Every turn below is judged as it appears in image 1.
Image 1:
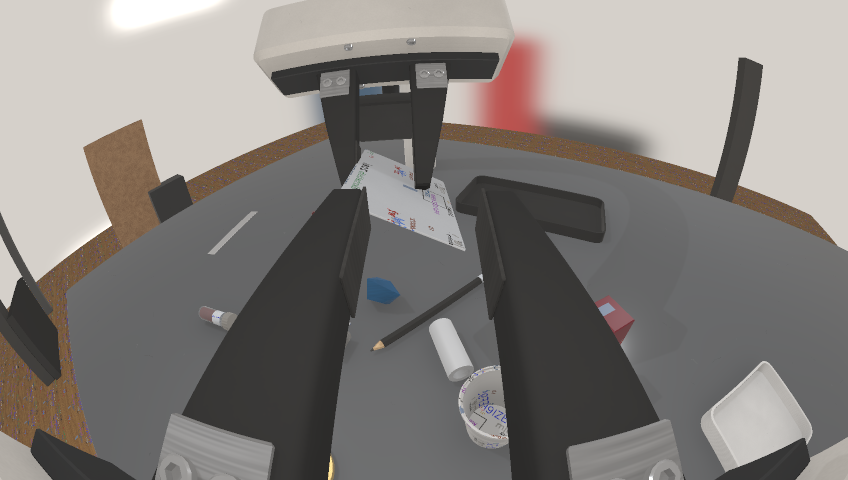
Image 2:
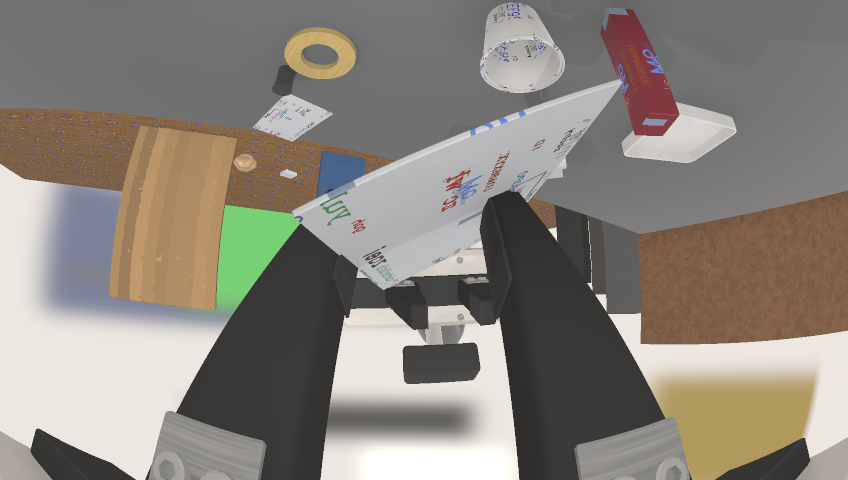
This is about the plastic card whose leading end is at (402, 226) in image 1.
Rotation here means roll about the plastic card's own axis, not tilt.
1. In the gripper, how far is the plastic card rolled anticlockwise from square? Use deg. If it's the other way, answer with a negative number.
-28
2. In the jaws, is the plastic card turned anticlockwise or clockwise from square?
Clockwise
